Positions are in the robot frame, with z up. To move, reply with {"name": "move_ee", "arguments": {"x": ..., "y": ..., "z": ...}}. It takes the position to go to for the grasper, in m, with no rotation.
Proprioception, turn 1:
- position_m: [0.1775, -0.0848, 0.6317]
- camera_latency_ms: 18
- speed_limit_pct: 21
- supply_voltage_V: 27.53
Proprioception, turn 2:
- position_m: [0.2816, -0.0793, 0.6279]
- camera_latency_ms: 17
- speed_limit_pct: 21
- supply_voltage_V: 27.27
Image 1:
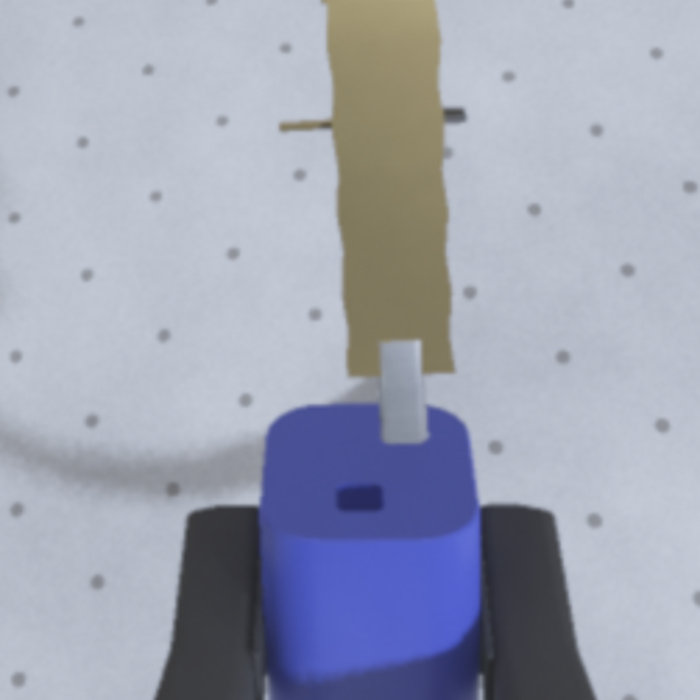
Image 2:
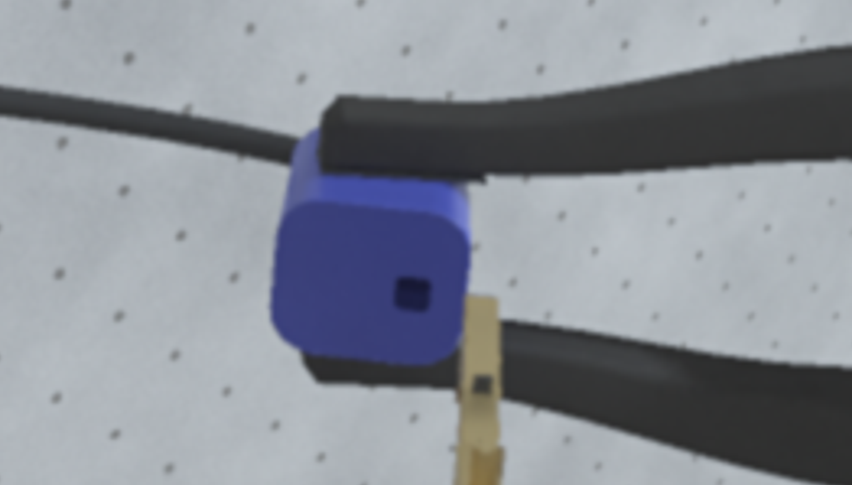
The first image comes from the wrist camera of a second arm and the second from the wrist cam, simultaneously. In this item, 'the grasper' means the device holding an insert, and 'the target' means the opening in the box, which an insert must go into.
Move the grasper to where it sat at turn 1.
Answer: {"name": "move_ee", "arguments": {"x": 0.1775, "y": -0.0848, "z": 0.6317}}
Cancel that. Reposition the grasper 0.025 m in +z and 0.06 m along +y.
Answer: {"name": "move_ee", "arguments": {"x": 0.2816, "y": -0.0193, "z": 0.6529}}
